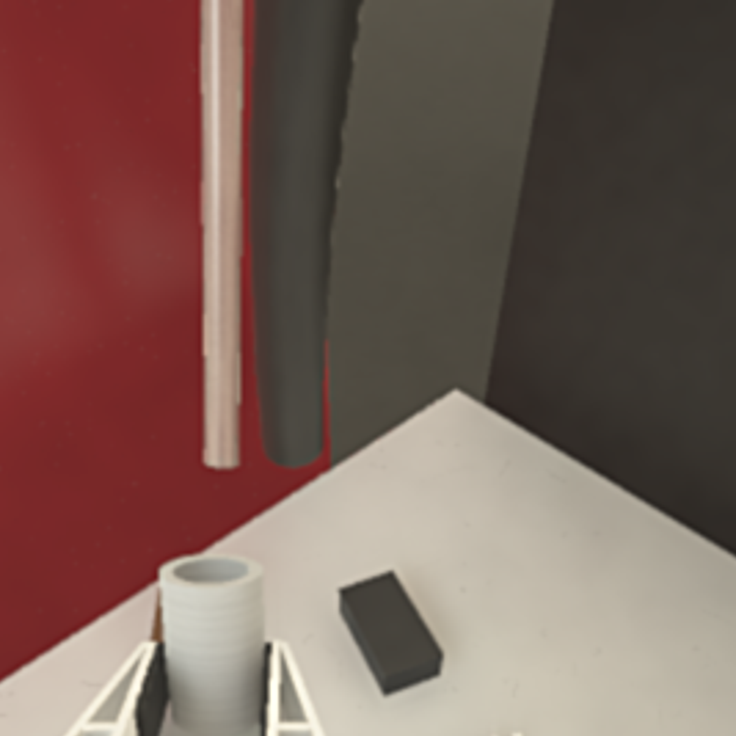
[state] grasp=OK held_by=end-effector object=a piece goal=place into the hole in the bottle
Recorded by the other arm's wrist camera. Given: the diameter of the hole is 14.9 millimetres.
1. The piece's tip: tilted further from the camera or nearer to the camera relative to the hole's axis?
further

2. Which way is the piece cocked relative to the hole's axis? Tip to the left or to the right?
left

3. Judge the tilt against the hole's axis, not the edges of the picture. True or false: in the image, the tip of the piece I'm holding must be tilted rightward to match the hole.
True

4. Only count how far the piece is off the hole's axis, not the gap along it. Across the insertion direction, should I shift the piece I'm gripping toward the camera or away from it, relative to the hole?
I should shift it away from the camera.
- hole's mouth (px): [211, 570]
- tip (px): [222, 463]
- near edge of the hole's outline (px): [211, 583]
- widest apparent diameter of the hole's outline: 78 px
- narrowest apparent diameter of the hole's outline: 25 px
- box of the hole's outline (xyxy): [172, 558, 250, 583]
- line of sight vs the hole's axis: 71°
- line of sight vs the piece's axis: 77°
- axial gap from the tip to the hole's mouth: 22.0 mm
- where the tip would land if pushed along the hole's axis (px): [227, 585]
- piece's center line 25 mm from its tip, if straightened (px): [215, 301]
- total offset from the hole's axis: 9.1 mm
